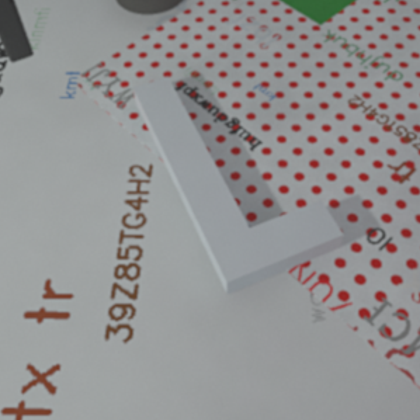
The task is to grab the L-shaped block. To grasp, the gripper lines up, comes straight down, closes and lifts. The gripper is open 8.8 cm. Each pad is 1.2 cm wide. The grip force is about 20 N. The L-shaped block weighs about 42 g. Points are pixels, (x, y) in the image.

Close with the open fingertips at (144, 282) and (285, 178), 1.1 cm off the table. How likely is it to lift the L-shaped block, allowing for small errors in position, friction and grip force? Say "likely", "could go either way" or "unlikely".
could go either way
